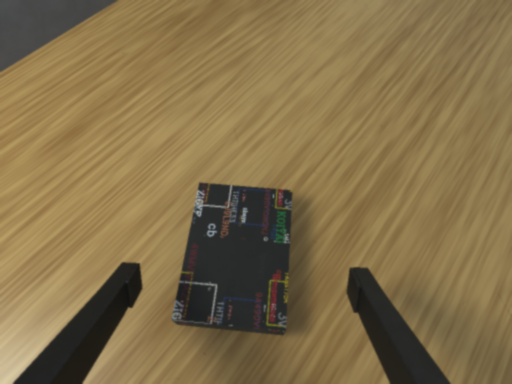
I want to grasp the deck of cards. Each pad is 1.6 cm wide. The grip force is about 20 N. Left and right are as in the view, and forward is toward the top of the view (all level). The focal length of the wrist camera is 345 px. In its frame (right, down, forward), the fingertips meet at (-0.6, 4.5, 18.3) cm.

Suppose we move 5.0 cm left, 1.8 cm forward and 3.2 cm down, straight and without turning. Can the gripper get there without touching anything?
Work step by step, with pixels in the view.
Path of the gripper's tip: (244, 277) to (166, 263)
Height above the table: 4.1 cm to 0.9 cm
After 3.7 cm, a finger hits the deck of cards at (287, 278).
Answer: No
